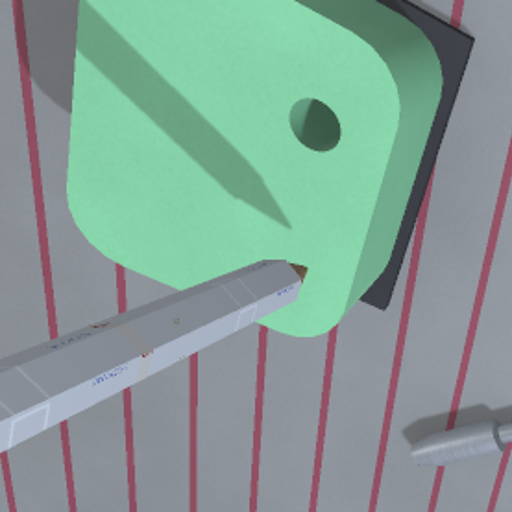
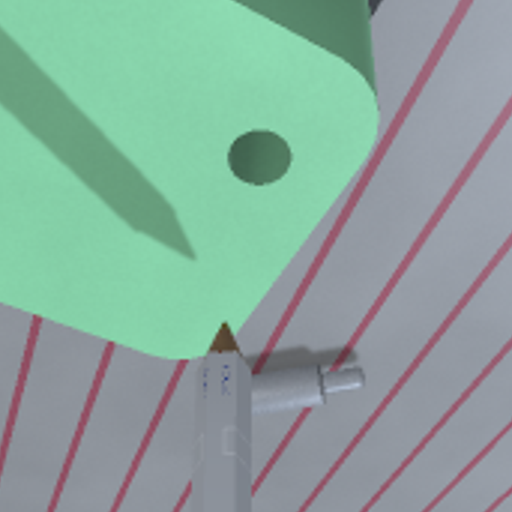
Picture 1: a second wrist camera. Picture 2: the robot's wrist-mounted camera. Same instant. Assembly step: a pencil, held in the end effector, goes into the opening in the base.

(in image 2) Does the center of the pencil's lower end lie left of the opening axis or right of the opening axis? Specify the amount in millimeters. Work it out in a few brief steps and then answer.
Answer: Leading end at (224, 323), opening at (259, 158)
Gap along the axis ≈ 9.3 mm
Pushed straight in, it lands at (225, 284)
Its miss has a component of 34.9 px left
Scale that way ≈ 5.93 px/mm
Offset = 34.9 / 5.93 = 5.9 mm
=> Left, 5.9 mm

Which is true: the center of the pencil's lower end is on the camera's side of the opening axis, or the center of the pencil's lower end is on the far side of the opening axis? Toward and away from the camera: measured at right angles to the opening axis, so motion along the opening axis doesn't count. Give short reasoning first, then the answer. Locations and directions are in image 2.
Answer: Image 2: leading end at (224, 323), opening at (259, 158)
Image 1: leading end at (305, 268), opening at (315, 125)
Let g be the gap along the axis, d the offset away from image 2's camera, and s the offset to the right in image 2
s ≈ -5.9 mm
In image 2 it looks 26.1 mm out along the axis: 0.63 g + 0.78 d + 0.02 s = 26.1
In image 1 it looks 21.9 mm across the axis (down is positive): 0.92 d + 0.39 s = 21.9
Solving: g = 9.0 mm, d = 26.3 mm
=> Far side

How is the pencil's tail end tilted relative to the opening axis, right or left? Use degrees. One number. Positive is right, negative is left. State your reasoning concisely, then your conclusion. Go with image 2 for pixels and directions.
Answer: Leading end at (224, 323)
30 mm back along its center line: (222, 445)
If it were straight, that would be at (224, 464)
The difference has a component of 1.6 px left
At about 6.2 px/mm, that's 1.6 / 6.2 = 0.3 mm
Its tail end leans asin(0.3 / 30) = 1° that way, so its leading end points right
=> -1

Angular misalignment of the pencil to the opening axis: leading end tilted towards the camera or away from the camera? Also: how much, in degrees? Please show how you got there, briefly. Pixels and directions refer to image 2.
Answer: Leading end at (224, 323)
30 mm back along its center line: (222, 445)
If it were straight, that would be at (224, 464)
The difference has a component of 16.9 px towards the camera
At about 3.71 px/mm, that's 16.9 / 3.71 = 4.6 mm
Its tail end leans asin(4.6 / 30) = 9° that way, so its leading end points away from the camera
=> Away, 9°
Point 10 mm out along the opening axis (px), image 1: (295, 135)
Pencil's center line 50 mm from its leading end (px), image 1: (165, 330)
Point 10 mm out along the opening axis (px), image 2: (260, 203)
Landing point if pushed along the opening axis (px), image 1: (321, 254)

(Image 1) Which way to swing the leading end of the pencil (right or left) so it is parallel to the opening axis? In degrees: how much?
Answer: 0°

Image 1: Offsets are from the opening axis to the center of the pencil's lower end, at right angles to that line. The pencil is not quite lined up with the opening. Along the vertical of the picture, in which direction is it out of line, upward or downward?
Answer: Downward

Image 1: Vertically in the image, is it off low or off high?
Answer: Low
